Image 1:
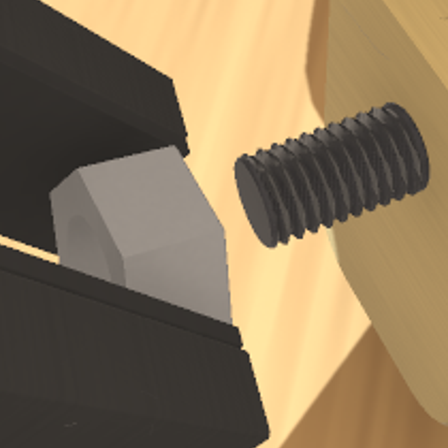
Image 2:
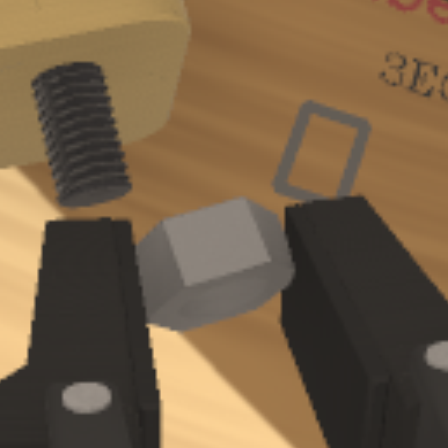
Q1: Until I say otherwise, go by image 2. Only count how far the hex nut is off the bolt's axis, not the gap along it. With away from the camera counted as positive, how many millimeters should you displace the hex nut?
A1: 13 mm
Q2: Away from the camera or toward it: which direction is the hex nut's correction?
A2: Away from the camera.
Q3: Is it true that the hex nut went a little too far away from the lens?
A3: No
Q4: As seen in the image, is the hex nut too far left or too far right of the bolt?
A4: Too far right
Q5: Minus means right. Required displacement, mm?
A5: 13 mm
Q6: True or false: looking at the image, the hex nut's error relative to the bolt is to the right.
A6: True
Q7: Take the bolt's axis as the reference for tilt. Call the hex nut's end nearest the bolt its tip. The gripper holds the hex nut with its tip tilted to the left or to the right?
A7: The tip is tilted to the left.
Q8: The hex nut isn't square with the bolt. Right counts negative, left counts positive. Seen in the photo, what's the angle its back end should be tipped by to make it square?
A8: 4°
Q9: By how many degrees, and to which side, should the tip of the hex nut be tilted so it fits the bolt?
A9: 4° to the right
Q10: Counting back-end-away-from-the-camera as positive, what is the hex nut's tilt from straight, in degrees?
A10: -12 degrees
